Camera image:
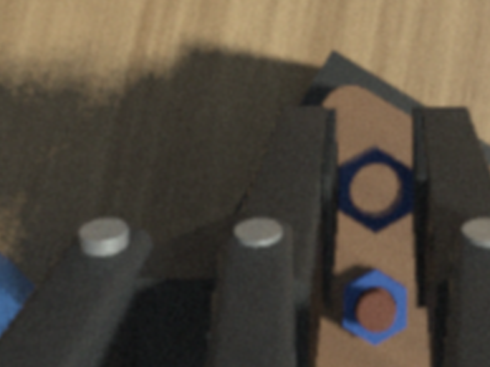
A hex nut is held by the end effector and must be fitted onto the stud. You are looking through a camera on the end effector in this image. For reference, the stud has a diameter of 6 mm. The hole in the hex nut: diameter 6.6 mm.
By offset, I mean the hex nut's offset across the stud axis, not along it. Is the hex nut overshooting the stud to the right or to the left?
left

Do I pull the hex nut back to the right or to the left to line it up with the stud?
right

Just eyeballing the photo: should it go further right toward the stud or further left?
It should go further right.

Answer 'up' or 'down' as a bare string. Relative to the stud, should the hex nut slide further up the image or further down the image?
down
